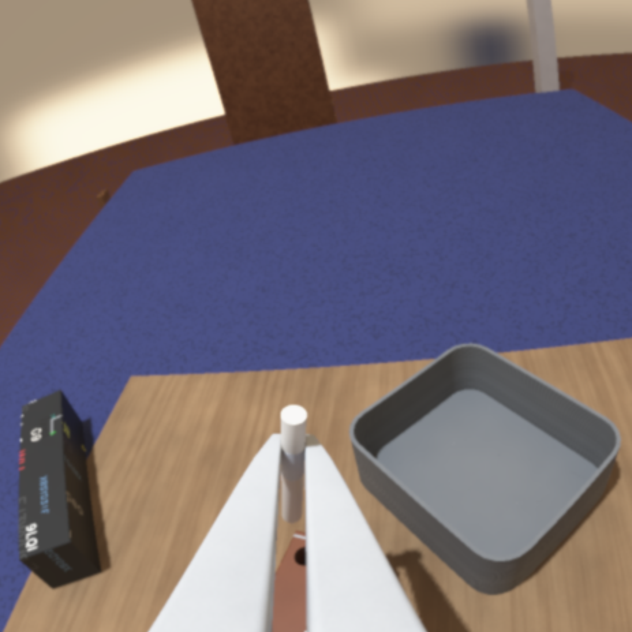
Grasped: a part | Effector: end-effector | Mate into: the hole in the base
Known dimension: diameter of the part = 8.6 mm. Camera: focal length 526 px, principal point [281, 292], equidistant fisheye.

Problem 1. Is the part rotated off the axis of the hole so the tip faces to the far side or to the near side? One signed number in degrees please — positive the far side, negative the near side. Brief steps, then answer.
Tip at [291, 515]
50 mm back along its center line: [293, 445]
If it were straight, that would be at [261, 444]
The difference has a component of 10.6 px to the near side
At about 2.03 px/mm, that's 10.6 / 2.03 = 5.2 mm
Its upper end leans asin(5.2 / 50) = 6° that way, so its tip points to the far side
So: +6

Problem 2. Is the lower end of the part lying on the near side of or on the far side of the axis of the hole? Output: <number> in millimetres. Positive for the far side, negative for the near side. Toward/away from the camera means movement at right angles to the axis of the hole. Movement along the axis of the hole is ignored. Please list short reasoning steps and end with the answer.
Tip at [291, 515], hole at [305, 556]
Gap along the axis ≈ 43.0 mm
Pushed straight in, it lands at [311, 559]
Its miss has a component of 5.4 px to the near side
Scale that way ≈ 1.7 px/mm
Offset = 5.4 / 1.7 = 3.2 mm
So: -3.2

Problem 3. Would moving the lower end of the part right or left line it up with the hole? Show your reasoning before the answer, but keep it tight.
Tip at [291, 515], hole at [305, 556]
Gap along the axis ≈ 43.0 mm
Pushed straight in, it lands at [311, 559]
Its miss has a component of 4.4 px right
Scale that way ≈ 2.03 px/mm
Offset = 4.4 / 2.03 = 2.2 mm
So: Left

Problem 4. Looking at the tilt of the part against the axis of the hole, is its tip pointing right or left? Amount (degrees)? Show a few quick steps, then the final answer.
Tip at [291, 515]
50 mm back along its center line: [293, 445]
If it were straight, that would be at [261, 444]
The difference has a component of 28.9 px right
At about 2.76 px/mm, that's 28.9 / 2.76 = 10.5 mm
Its upper end leans asin(10.5 / 50) = 12° that way, so its tip points left
So: Left, 12°

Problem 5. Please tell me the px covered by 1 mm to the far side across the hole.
1.7

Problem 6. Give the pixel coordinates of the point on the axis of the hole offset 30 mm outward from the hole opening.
[291, 526]

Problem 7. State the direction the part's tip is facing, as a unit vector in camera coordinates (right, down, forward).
[0.01, 0.82, 0.57]

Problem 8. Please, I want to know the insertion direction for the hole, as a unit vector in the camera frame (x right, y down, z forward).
[0.24, 0.81, 0.53]

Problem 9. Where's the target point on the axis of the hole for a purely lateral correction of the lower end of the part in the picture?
[284, 512]
